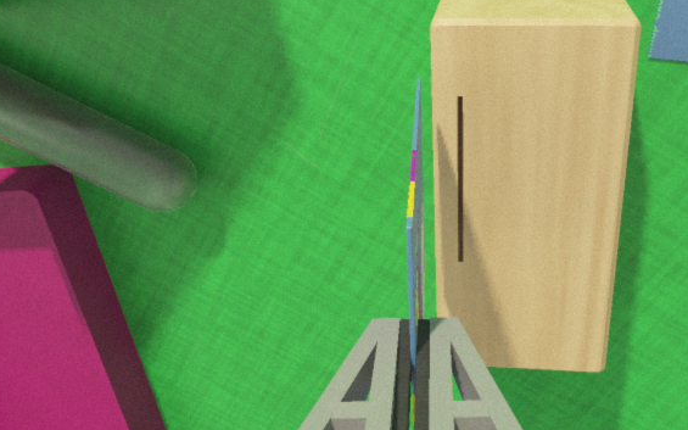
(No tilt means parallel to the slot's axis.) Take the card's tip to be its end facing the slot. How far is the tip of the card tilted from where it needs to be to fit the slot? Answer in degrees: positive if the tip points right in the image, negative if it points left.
-5°
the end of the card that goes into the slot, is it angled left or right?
left
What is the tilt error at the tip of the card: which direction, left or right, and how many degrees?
Left, 5°
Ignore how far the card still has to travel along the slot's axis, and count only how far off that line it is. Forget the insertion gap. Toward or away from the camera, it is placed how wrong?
Too much toward the camera
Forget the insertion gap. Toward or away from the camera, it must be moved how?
Away from the camera
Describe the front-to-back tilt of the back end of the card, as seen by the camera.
Leaning toward the camera
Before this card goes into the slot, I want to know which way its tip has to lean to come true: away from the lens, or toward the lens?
Toward the lens
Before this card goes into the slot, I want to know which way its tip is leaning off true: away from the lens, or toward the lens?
Away from the lens
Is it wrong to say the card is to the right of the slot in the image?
Yes
